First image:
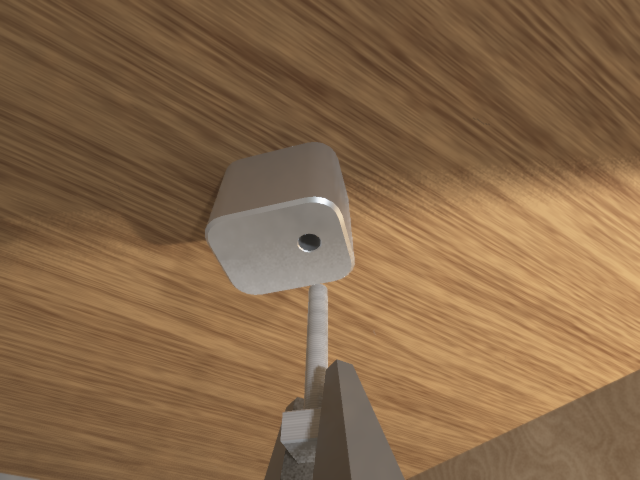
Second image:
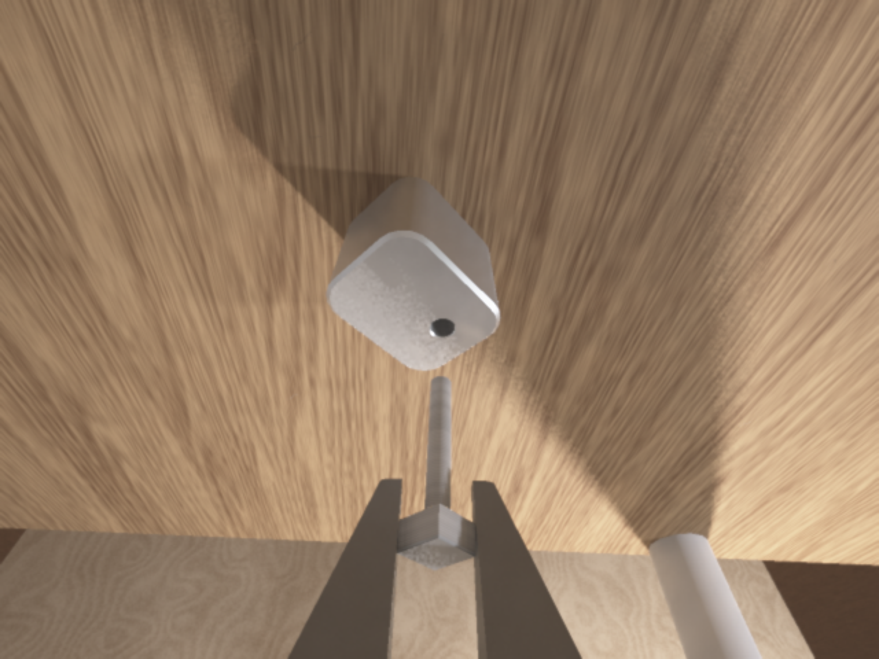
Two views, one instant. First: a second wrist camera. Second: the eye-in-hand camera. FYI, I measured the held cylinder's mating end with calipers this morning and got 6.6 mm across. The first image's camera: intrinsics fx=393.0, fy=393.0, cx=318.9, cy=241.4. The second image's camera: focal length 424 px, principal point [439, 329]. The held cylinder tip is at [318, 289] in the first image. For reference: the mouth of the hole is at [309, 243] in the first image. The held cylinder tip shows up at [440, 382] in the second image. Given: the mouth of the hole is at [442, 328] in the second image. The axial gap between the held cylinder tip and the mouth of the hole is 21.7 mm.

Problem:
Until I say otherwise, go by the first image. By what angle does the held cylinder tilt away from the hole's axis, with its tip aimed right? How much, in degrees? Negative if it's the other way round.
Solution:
1

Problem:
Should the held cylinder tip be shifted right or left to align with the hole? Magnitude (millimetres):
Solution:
left, 3.4 mm

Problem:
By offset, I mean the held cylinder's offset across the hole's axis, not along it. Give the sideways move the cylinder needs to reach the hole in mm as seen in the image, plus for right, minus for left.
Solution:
-3.4 mm

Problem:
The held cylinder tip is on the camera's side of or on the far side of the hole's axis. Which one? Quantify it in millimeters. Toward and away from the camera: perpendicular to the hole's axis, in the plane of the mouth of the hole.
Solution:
far side, 2.4 mm

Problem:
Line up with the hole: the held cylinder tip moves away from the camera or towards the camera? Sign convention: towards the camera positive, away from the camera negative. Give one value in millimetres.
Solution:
2.4

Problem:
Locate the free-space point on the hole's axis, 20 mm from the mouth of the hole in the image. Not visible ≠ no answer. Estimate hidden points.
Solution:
[308, 280]

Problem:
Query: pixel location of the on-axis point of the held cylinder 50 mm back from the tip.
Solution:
[315, 438]

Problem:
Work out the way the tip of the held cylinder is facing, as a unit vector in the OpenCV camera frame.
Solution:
[0.01, -0.66, 0.75]

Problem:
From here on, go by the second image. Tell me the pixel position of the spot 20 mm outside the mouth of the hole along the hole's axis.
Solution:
[442, 369]

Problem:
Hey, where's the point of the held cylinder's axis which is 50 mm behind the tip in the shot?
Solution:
[436, 540]

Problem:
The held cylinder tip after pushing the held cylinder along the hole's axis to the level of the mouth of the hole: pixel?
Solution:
[440, 337]

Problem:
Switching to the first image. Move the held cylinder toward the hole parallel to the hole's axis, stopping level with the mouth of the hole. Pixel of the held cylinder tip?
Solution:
[318, 248]

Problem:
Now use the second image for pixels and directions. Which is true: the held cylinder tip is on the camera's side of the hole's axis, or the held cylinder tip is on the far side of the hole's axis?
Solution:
far side

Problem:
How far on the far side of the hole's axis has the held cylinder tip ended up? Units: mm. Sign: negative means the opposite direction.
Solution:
4.1
